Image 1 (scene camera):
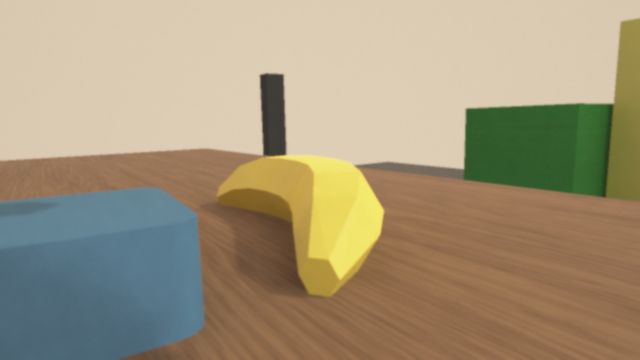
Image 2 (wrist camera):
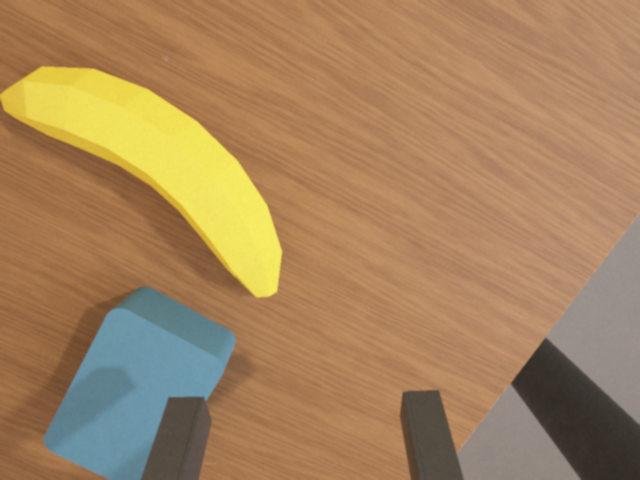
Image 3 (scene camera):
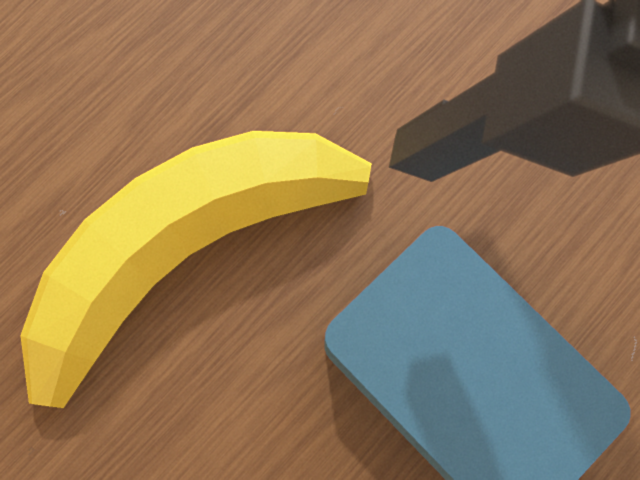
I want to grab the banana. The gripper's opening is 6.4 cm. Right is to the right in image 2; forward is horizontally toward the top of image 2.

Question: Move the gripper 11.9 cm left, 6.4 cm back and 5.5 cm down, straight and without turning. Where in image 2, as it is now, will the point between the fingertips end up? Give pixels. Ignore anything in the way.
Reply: [75, 441]

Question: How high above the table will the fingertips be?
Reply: 2.4 cm

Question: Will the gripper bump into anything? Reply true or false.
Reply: true
